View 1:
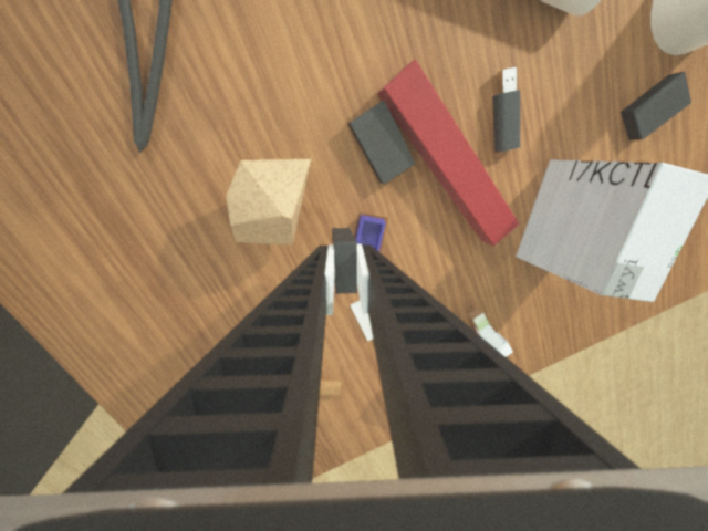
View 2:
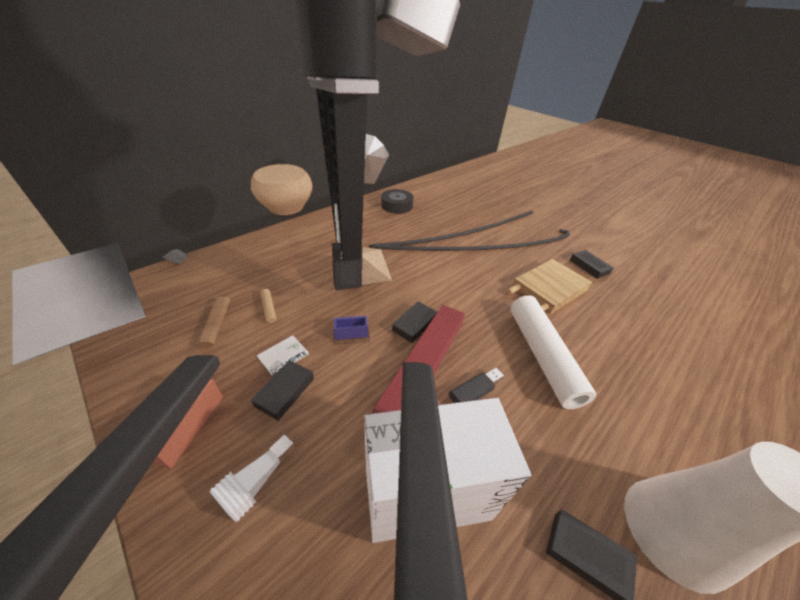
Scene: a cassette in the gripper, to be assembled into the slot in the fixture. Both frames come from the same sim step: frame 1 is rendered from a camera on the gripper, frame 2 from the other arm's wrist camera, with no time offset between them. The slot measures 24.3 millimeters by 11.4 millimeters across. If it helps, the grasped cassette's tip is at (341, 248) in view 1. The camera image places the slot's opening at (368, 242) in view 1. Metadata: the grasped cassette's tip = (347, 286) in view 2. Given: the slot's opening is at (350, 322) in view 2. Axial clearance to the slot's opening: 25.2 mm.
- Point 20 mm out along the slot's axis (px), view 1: (372, 250)
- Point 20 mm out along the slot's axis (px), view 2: (349, 302)
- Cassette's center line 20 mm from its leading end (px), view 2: (347, 265)
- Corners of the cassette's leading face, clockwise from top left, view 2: (334, 285), (358, 281), (361, 287), (336, 290)
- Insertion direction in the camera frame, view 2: [-0.03, 0.83, 0.56]
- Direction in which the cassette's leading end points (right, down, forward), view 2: [-0.08, 0.80, 0.59]
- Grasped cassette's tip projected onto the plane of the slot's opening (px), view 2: (349, 310)
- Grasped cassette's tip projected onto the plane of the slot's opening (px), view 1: (340, 237)

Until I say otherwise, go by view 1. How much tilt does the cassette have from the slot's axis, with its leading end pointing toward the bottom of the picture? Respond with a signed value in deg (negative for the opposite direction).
2

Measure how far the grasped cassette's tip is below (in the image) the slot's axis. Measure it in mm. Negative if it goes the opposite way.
-3.0

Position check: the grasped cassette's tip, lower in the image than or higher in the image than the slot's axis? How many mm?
Higher, 3.0 mm

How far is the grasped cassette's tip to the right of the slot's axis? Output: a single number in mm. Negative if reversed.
-17.1

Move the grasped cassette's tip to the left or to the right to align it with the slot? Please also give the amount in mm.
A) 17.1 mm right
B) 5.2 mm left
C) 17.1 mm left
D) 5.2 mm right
A

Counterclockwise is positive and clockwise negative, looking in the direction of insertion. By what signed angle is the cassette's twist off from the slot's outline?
+11°

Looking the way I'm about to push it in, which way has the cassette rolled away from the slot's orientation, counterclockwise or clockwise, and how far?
Counterclockwise, 11°.
